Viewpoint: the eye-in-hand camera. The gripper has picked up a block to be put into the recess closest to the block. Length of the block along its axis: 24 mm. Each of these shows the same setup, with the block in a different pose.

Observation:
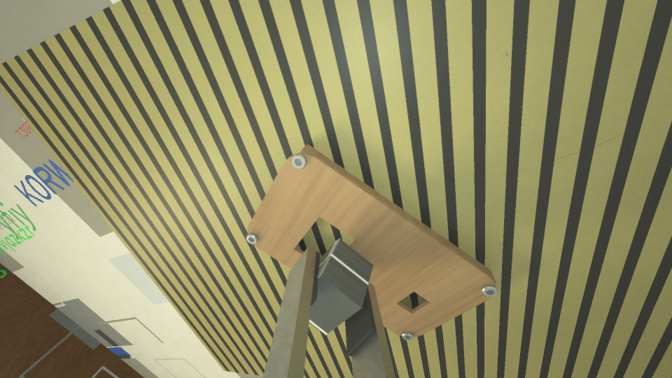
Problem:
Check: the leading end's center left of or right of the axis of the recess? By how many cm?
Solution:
1.1 cm right
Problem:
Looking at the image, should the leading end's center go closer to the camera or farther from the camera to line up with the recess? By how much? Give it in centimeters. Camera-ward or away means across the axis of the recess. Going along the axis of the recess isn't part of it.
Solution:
0.1 cm closer
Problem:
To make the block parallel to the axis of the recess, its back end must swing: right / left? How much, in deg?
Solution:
7° right
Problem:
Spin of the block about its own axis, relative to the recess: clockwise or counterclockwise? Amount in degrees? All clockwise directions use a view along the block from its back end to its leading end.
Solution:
0°
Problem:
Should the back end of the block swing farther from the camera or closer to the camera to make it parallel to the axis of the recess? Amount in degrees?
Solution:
3° farther
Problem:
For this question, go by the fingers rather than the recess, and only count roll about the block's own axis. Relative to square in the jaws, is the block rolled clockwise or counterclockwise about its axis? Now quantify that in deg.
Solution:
2° counterclockwise
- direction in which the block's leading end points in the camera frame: [0.31, -0.39, 0.87]

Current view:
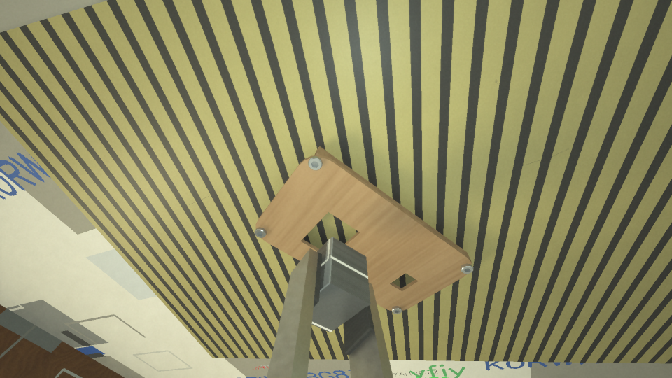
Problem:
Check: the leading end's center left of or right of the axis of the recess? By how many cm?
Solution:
0.3 cm right
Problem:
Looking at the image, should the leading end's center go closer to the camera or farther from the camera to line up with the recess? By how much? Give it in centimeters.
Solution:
0.6 cm farther
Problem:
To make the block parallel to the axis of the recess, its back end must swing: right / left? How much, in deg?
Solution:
3° left
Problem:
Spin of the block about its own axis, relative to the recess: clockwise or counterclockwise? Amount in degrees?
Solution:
1° clockwise
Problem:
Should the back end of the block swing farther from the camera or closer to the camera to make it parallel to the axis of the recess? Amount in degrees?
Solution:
1° farther
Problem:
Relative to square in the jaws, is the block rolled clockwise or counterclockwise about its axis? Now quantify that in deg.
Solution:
3° clockwise
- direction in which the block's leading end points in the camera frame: [0.03, -0.52, 0.85]

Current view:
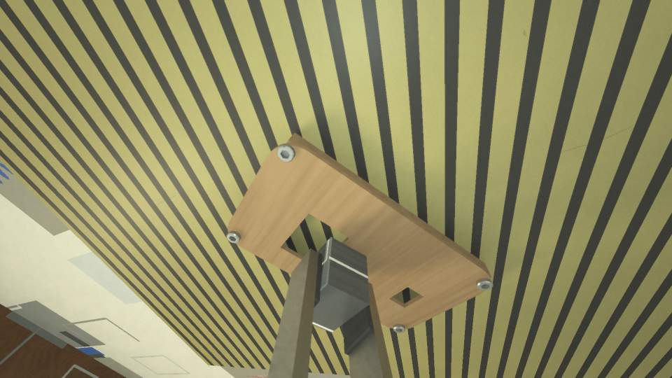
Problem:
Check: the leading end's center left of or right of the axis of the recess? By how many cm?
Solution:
1.1 cm right
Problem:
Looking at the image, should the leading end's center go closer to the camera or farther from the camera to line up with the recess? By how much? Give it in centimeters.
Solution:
0.7 cm closer
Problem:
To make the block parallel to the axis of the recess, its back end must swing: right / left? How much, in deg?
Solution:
5° left
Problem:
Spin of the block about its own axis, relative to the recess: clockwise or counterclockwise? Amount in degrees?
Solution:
0°
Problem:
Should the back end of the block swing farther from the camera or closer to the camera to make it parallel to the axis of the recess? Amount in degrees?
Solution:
2° farther
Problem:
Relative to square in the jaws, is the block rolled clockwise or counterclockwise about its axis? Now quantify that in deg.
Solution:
0°
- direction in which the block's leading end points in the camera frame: [0.06, -0.53, 0.85]

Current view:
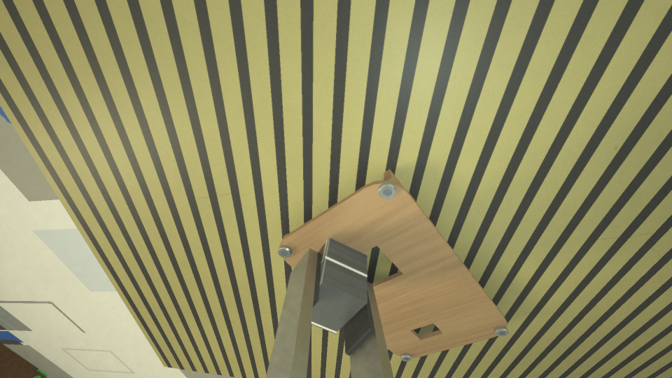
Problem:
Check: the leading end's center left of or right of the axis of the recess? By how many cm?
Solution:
1.5 cm left
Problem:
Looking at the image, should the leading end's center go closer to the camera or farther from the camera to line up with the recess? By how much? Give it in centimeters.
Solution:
0.4 cm farther
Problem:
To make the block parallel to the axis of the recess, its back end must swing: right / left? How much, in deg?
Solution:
0°
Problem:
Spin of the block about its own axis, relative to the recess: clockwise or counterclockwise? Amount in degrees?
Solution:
23° counterclockwise
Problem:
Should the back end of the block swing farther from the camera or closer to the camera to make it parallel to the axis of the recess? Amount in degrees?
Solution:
0°
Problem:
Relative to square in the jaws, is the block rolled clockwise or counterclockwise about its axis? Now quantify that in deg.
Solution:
7° counterclockwise
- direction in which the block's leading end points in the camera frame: [0.10, -0.51, 0.86]

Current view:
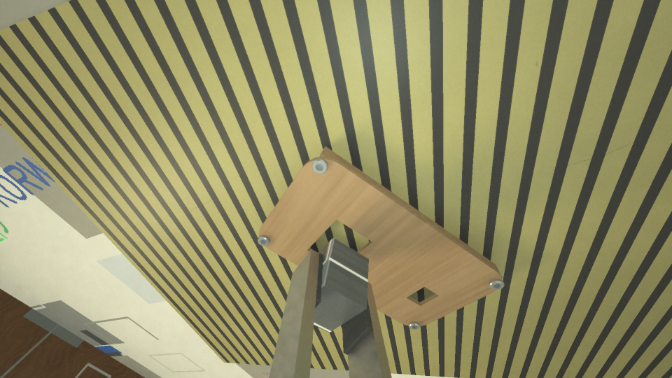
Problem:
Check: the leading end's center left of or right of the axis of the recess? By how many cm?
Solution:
0.0 cm
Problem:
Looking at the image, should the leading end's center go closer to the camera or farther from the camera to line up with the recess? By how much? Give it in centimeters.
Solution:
0.0 cm
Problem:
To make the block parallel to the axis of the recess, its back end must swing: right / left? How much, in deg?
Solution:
0°
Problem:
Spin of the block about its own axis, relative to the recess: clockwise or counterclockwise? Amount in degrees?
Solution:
0°
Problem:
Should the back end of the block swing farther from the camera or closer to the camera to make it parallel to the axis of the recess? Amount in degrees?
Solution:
0°
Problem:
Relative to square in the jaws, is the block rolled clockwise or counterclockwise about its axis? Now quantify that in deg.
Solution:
0°
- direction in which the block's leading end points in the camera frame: [0.14, -0.54, 0.83]
